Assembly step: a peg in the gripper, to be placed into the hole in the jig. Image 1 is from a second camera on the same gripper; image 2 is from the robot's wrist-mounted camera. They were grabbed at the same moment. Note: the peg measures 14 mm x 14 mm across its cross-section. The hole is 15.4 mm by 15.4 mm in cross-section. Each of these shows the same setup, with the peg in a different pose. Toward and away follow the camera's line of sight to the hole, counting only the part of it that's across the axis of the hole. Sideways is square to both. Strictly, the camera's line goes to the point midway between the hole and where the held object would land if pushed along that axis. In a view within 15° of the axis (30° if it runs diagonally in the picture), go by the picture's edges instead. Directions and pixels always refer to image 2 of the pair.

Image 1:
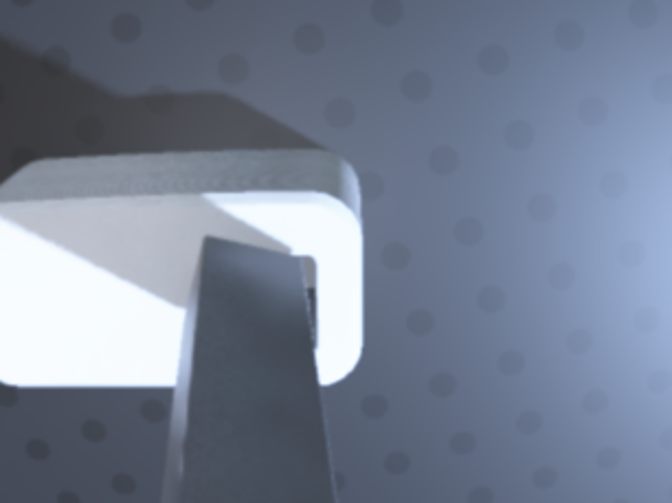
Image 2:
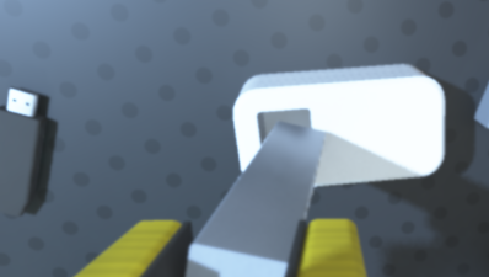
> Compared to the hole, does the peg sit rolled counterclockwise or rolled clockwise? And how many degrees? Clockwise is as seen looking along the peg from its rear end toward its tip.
17° clockwise

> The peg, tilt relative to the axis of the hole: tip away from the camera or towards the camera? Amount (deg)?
2° away

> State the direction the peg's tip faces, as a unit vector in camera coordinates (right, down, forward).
[-0.02, -0.33, 0.94]

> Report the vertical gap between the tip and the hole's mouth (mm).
2.7

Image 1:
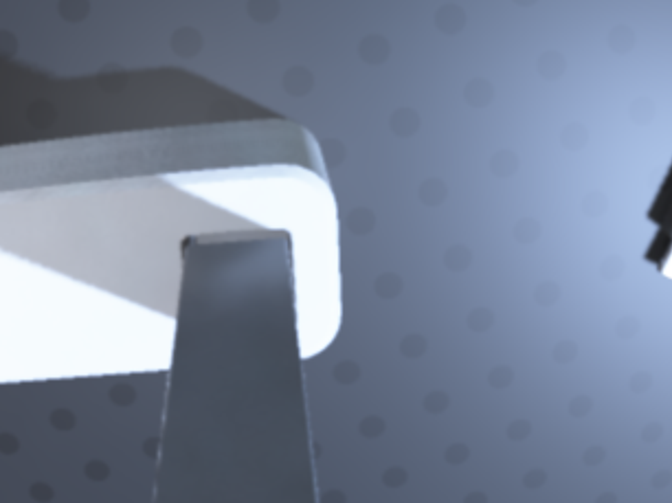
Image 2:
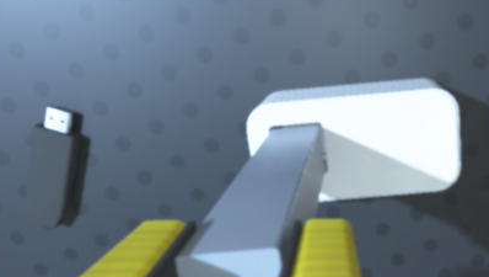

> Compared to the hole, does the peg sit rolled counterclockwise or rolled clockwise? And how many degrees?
0°

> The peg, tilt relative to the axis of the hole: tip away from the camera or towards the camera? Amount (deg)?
0°

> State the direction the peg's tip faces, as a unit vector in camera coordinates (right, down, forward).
[-0.02, -0.33, 0.94]

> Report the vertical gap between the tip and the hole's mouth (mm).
1.6

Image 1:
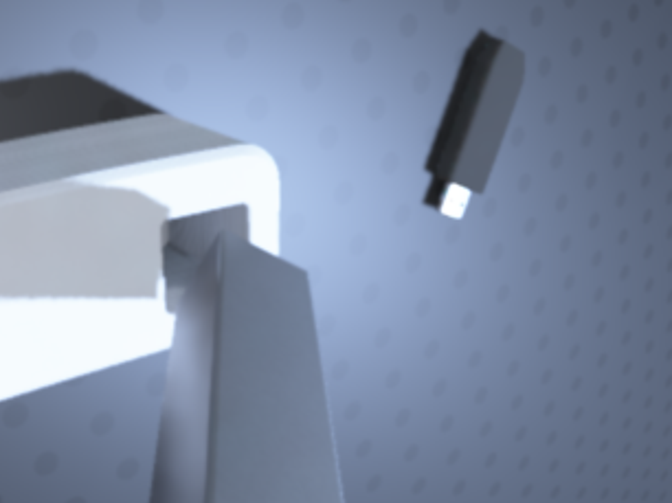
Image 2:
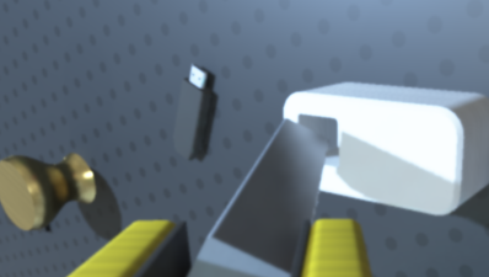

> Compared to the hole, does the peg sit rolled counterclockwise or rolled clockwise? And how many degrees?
29° clockwise

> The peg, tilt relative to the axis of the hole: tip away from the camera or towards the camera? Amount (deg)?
32° away

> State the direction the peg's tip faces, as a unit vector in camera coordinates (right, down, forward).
[-0.02, -0.33, 0.94]

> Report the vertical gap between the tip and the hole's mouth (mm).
12.5
